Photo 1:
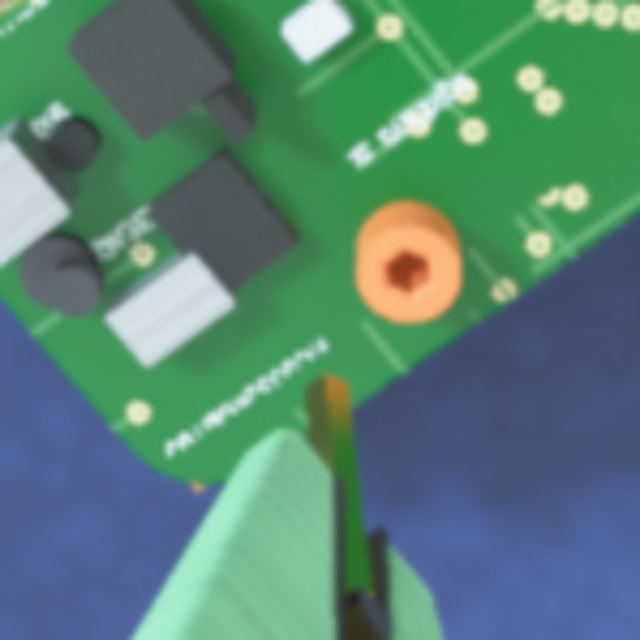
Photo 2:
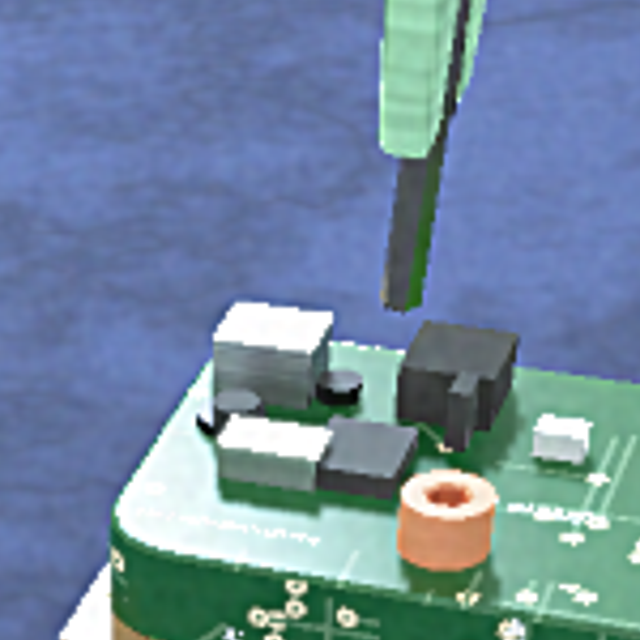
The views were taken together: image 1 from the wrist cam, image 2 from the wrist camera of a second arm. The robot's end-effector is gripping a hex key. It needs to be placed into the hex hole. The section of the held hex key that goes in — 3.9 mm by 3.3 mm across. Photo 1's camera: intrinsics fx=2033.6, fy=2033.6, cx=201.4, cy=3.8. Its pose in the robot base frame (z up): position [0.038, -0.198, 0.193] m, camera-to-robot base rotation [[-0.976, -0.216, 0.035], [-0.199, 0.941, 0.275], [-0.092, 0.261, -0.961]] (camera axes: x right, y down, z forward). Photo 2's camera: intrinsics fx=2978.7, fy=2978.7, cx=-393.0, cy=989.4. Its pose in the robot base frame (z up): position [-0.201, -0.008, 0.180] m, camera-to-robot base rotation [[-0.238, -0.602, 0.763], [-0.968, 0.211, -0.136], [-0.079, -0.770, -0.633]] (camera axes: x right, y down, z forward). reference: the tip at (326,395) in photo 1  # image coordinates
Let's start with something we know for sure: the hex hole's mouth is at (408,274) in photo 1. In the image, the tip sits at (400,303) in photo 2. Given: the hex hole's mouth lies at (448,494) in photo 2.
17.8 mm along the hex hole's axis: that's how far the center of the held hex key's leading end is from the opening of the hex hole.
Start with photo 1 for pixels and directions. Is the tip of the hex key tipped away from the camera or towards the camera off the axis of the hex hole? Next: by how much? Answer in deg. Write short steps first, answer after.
Tip at (326,395)
30 mm back along its center line: (347,613)
If it were straight, that would be at (311,609)
The difference has a component of 2.1 px away from the camera
At about 14.21 px/mm, that's 2.1 / 14.21 = 0.1 mm
Its back end leans asin(0.1 / 30) = 0° that way
So: 0°

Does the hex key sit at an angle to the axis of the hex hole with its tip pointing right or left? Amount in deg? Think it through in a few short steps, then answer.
Tip at (326,395)
30 mm back along its center line: (347,613)
If it were straight, that would be at (311,609)
The difference has a component of 36.8 px right
At about 16.07 px/mm, that's 36.8 / 16.07 = 2.3 mm
Its back end leans asin(2.3 / 30) = 4° that way, so its tip points left
So: 4° left

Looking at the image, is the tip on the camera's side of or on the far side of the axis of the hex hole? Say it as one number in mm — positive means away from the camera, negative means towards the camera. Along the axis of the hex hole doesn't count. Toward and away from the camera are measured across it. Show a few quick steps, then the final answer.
Photo 1: tip at (326,395), hex hole at (408,274)
Photo 2: tip at (400,303), hex hole at (448,494)
Let g be the gap along the axis, d the offset away from photo 1's camera, and s the offset to the right in photo 1
s ≈ -6.2 mm
In photo 1 it looks 9.2 mm out along the axis: 0.39 g + 0.92 d + 0.04 s = 9.2
In photo 2 it looks 16.9 mm out along the axis: 0.87 g - 0.32 d - 0.38 s = 16.9
Solving: g = 17.7 mm, d = 2.8 mm
So: 2.8
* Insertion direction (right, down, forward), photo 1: [0.09, -0.26, 0.96]
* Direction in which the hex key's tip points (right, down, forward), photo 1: [0.02, -0.27, 0.96]
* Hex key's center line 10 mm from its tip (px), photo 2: (414,204)
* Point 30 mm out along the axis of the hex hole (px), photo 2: (482,194)
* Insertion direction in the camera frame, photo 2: [0.08, 0.77, 0.63]
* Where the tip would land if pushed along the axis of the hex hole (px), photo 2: (383,474)
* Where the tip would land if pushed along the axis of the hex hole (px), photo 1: (333,302)

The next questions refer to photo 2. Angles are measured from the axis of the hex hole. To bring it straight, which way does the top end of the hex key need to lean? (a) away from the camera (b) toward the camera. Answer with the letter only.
a
